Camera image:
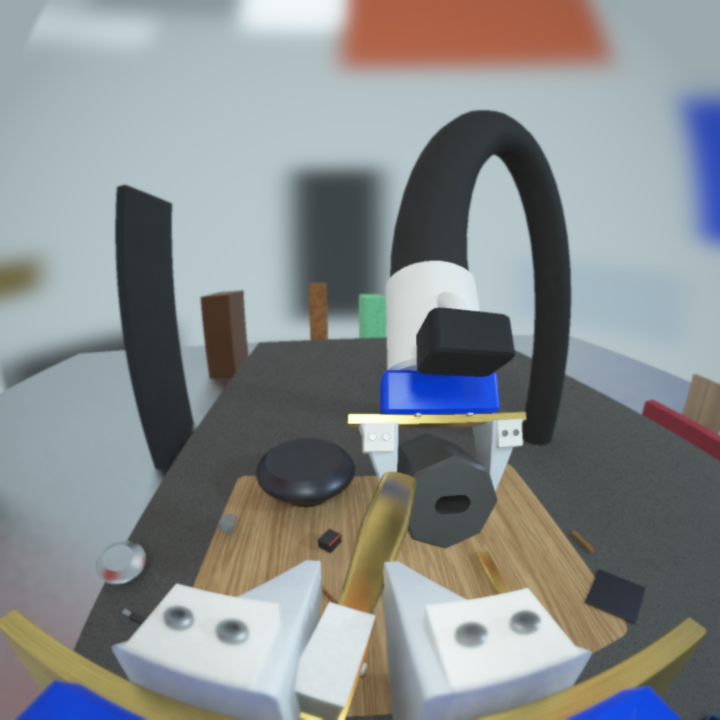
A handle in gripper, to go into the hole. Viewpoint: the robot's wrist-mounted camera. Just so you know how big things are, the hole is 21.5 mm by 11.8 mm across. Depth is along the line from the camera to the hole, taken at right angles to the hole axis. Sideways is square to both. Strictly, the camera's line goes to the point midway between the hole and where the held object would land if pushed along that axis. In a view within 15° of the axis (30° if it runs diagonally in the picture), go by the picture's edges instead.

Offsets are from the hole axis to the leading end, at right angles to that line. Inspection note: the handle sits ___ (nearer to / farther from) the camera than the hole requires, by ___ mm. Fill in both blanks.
Nearer to, 43 mm
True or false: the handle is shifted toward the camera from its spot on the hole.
True
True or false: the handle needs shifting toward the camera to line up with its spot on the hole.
False
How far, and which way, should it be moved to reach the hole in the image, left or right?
15 mm right
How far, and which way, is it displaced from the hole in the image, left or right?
15 mm left
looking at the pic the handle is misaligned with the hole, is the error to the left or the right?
to the left
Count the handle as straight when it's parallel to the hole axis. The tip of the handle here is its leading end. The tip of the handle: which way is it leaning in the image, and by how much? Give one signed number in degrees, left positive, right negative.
-15°
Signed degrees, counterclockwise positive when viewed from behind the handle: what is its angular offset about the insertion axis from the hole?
-10
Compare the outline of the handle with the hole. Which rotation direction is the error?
Clockwise
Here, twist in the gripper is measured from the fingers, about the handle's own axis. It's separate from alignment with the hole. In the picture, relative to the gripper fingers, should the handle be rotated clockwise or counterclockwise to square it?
It should be rotated counterclockwise.
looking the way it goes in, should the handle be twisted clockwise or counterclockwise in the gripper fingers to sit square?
counterclockwise
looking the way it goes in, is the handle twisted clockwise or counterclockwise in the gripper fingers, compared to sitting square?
clockwise
